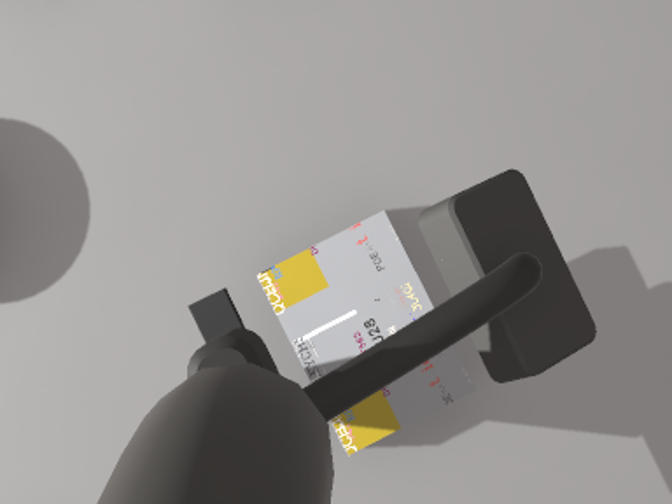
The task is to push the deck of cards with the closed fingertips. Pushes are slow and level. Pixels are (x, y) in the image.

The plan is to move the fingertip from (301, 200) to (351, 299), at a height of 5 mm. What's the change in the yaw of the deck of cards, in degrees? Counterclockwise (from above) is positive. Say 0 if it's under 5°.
0
